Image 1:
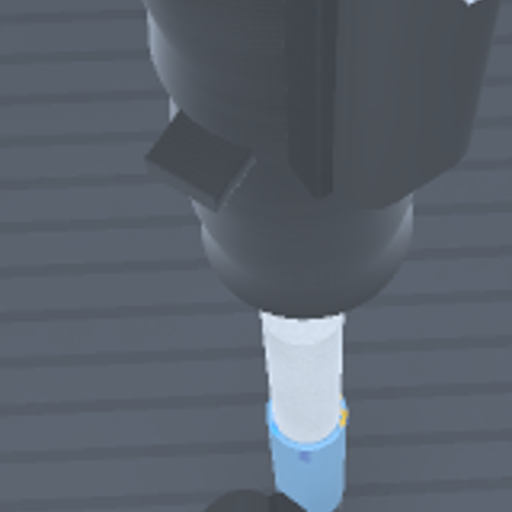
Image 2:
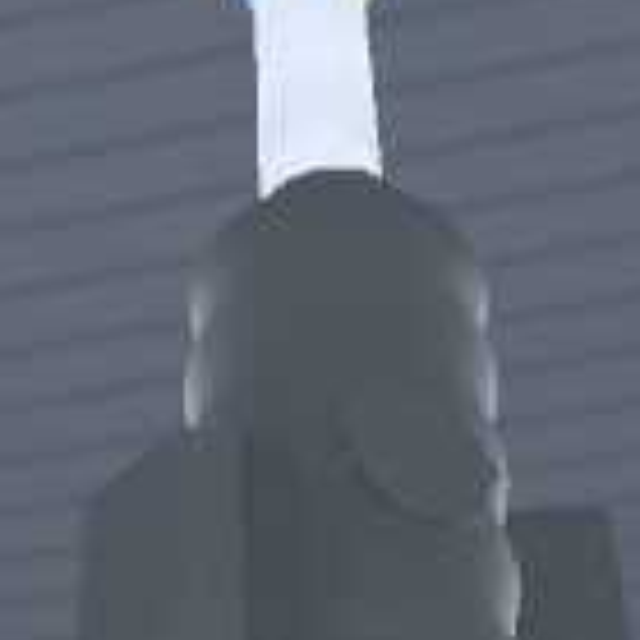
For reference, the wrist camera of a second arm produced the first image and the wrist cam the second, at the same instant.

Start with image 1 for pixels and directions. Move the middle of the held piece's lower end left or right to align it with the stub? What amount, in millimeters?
1 mm left
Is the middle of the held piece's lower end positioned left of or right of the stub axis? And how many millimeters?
1 mm right
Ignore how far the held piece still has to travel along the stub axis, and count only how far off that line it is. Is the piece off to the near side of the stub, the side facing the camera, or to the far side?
far
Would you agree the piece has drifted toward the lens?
No
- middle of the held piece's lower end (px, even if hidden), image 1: (310, 259)
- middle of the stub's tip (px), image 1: (302, 306)
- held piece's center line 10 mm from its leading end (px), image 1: (306, 217)
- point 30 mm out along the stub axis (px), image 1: (296, 173)
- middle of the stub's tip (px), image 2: (320, 183)
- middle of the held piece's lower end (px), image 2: (337, 238)
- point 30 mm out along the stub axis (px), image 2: (333, 394)
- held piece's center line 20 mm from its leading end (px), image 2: (340, 391)
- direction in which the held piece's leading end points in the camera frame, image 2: [-0.01, -0.73, 0.69]
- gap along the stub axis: 10 mm
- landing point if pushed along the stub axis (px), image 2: (332, 172)
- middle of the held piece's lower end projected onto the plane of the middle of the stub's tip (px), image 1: (311, 299)
